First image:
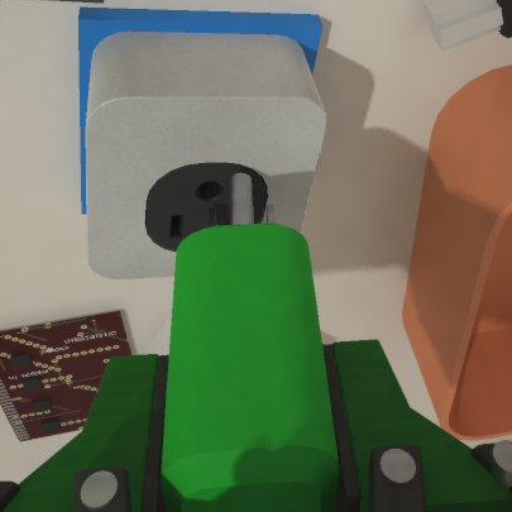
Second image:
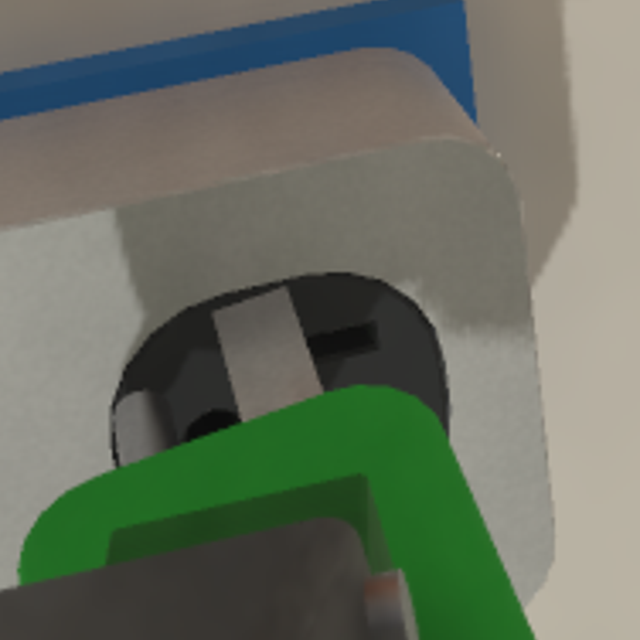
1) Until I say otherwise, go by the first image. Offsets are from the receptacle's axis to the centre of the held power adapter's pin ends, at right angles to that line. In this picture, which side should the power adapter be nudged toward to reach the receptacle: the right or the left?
It should be nudged toward the left.

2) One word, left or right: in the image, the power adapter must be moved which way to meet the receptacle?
left

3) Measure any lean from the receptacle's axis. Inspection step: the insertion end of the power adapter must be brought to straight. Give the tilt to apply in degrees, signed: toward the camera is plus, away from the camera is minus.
2°

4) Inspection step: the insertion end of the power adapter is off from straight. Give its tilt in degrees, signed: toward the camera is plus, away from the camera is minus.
-2°

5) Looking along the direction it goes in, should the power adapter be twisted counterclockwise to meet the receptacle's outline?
No.

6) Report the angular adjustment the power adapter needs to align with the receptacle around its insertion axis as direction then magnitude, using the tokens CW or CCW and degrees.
CW 8

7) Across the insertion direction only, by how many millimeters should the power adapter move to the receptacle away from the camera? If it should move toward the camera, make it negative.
+4.5 mm

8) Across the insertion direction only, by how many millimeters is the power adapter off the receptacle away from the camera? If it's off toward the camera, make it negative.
-4.5 mm

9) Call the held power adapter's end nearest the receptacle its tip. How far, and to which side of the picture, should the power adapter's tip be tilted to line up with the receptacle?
6° to the left

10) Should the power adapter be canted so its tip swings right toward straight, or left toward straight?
Left
